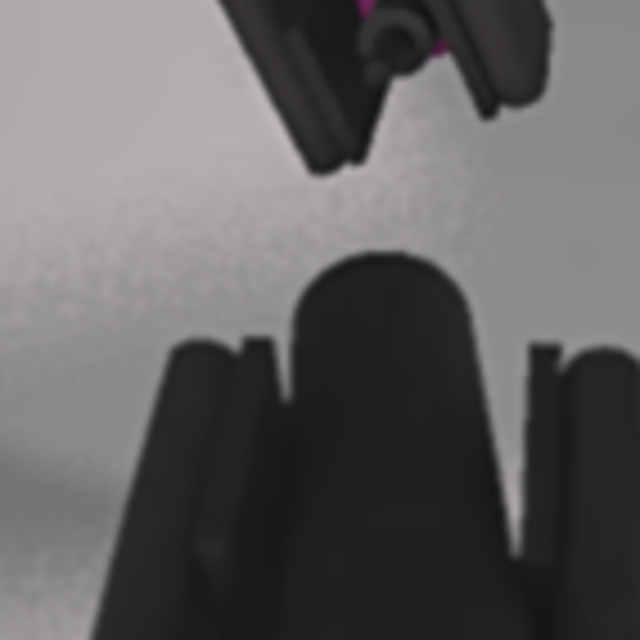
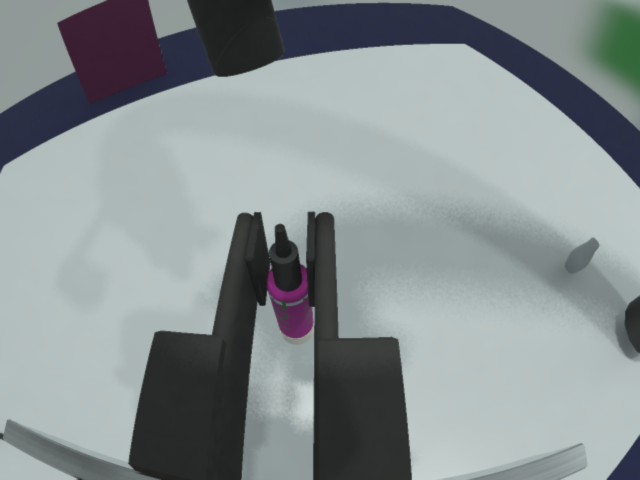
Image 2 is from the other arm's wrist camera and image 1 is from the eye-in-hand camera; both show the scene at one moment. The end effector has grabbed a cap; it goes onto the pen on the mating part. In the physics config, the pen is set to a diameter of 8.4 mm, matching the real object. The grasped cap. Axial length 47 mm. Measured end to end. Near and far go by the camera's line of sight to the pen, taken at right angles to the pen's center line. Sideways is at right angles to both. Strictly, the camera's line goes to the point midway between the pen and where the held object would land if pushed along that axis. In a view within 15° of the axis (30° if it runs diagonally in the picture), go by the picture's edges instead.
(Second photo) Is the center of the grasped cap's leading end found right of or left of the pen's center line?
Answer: left
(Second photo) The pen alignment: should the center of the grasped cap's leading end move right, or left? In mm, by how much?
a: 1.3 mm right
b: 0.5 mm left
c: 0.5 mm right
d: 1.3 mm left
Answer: a
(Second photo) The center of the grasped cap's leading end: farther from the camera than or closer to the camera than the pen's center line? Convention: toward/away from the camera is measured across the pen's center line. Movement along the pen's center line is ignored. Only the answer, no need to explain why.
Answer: farther
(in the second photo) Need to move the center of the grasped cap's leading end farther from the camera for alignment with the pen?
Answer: no
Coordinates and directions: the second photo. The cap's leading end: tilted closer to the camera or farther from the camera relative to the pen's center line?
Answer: closer
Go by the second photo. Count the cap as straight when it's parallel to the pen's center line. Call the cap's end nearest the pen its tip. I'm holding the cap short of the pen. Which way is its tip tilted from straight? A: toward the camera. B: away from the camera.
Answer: A
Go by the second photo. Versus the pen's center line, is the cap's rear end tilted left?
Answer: yes
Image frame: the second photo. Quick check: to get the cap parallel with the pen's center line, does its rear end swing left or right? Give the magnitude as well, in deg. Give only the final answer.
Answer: 9 degrees right
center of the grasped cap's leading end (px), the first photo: [381, 329]
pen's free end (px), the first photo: [377, 74]
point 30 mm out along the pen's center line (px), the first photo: [308, 201]
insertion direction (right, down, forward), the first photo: [0.07, -0.55, 0.83]
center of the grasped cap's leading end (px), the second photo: [249, 62]
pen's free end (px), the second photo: [279, 227]
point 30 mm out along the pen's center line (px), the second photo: [263, 116]
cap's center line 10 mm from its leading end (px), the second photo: [233, 12]
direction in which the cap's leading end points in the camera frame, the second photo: [0.18, 0.65, 0.74]
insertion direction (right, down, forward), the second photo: [0.00, 0.59, 0.81]
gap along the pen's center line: 36.5 mm
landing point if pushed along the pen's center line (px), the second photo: [269, 199]
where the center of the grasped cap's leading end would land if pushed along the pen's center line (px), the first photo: [446, 147]
